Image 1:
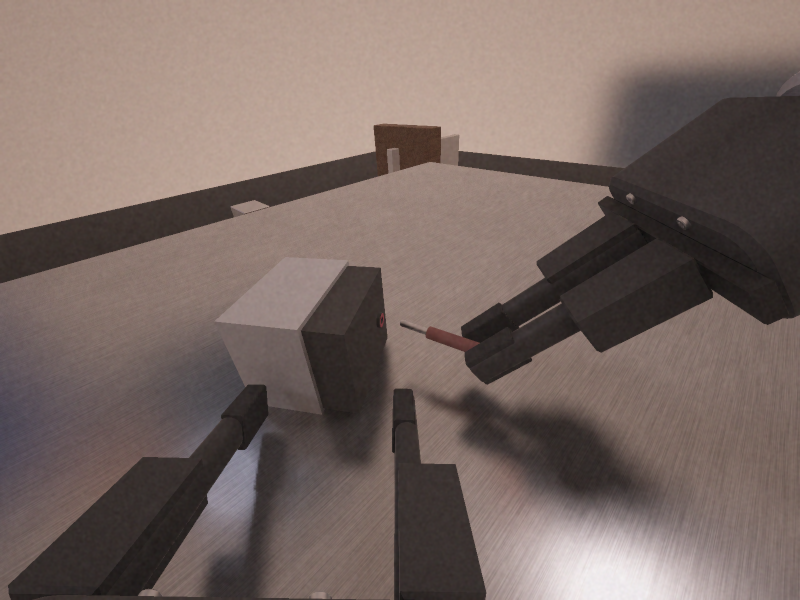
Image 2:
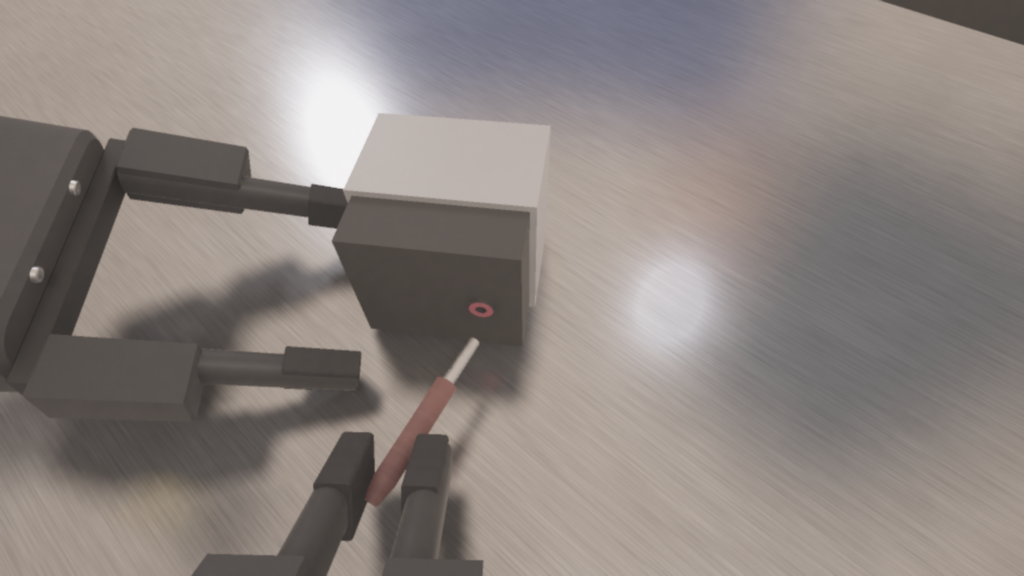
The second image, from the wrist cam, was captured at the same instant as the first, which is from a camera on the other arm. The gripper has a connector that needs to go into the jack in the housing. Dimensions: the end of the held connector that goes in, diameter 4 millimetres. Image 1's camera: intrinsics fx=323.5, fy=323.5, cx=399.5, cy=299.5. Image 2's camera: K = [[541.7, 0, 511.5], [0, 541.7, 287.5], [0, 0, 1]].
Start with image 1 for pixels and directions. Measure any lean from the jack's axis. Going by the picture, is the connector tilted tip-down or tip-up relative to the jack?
tip-up

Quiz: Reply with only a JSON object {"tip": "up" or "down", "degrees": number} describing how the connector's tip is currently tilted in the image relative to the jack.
{"tip": "up", "degrees": 12.5}

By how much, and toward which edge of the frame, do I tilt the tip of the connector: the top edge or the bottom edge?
12.5° toward the bottom edge

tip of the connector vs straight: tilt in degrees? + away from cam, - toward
+15.0°

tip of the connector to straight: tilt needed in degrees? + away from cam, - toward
-15.0°
